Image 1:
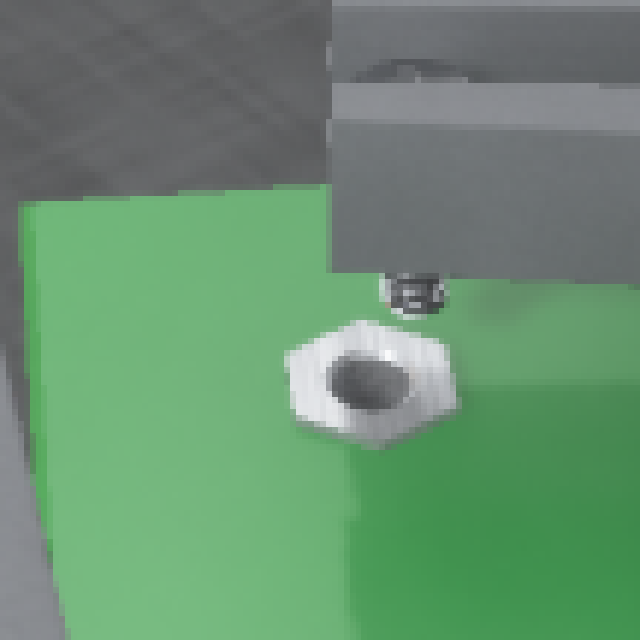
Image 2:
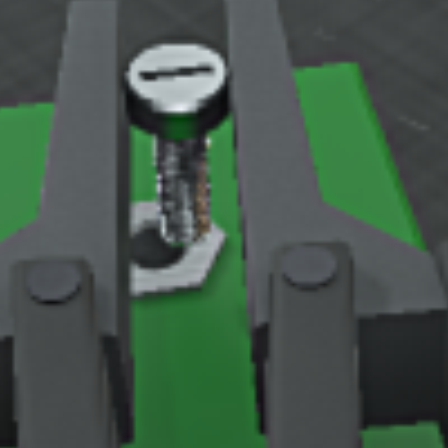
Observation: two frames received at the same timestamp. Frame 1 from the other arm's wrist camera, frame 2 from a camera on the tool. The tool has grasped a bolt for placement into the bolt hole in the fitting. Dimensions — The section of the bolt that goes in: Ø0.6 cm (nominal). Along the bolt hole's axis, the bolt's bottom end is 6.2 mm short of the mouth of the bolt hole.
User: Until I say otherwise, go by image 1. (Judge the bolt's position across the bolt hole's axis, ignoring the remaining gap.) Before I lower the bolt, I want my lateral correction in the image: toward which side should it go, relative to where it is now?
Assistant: The left.
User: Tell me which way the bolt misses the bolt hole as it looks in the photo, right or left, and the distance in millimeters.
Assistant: Right, 4 millimeters
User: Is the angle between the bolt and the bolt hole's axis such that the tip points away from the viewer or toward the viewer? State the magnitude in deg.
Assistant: Unclear from this view: probably between 11.0° toward and 17.0° away. I'd look again from closer, or from another side.
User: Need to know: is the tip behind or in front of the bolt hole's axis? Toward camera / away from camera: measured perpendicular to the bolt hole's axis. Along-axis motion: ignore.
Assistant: Behind
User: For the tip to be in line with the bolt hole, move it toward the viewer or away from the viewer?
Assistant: Toward
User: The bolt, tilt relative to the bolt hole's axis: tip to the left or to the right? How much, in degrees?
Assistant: Can't tell exactly from this view: probably between 6.0° left and 22.0° right. A closer look or another angle would help.
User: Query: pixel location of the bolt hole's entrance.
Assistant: (371, 379)
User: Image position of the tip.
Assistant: (415, 299)
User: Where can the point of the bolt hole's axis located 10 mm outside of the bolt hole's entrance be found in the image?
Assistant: (373, 294)
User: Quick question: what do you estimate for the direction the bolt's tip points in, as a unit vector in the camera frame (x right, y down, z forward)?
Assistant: [0.07, 0.79, 0.61]
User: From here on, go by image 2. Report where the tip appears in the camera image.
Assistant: (186, 229)
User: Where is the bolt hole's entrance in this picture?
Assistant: (155, 243)
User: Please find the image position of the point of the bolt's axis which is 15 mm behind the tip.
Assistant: (180, 129)
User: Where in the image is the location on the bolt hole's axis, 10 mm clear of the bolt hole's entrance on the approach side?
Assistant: (149, 184)
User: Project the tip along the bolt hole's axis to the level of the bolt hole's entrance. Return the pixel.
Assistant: (189, 266)
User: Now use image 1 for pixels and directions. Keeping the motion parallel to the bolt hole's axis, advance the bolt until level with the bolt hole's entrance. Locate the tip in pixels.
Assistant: (413, 351)
